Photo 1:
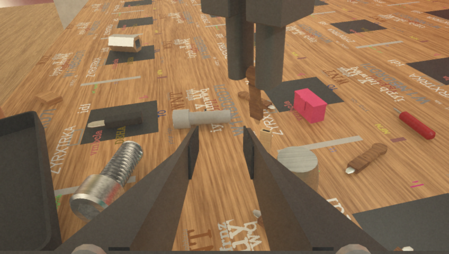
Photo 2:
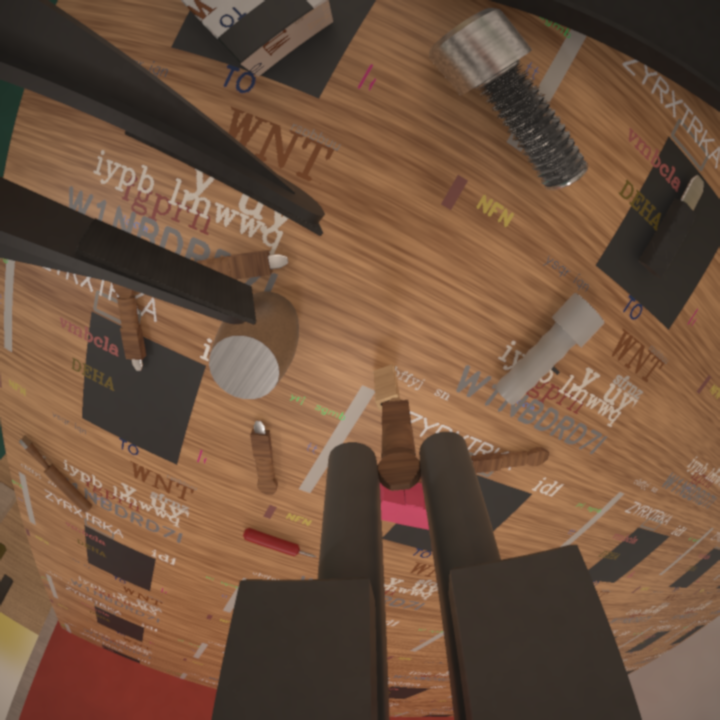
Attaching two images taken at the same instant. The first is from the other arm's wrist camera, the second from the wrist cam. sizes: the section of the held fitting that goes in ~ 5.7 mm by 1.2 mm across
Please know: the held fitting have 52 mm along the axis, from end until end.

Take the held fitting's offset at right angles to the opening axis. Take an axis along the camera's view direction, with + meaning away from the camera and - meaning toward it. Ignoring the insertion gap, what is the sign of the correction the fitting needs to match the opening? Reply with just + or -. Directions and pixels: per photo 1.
+
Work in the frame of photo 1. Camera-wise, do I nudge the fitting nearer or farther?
farther
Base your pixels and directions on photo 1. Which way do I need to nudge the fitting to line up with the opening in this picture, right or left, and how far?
Right, 7.2 mm
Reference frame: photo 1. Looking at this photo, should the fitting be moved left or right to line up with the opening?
It should be moved right.
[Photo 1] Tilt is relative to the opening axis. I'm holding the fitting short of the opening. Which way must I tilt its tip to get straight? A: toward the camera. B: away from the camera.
A
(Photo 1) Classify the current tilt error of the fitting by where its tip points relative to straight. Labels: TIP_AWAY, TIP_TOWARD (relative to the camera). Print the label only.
TIP_AWAY
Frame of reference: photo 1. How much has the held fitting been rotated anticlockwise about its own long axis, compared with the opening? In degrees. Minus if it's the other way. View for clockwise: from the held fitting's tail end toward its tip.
-14.1
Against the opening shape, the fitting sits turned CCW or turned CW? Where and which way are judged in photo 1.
CW
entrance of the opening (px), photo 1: (266, 130)
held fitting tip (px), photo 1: (257, 124)
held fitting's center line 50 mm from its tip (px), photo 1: (253, 69)
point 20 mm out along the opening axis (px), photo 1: (267, 109)
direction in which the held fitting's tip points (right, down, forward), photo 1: [0.14, 0.72, 0.68]
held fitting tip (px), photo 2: (395, 398)
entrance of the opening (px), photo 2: (388, 402)
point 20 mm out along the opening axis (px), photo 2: (391, 434)
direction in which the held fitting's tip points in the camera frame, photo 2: [0.05, -0.34, 0.94]
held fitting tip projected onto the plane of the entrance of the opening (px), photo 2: (393, 383)
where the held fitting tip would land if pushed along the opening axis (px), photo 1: (257, 134)
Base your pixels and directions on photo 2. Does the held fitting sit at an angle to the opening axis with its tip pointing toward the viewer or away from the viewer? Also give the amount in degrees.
away, 9.0°
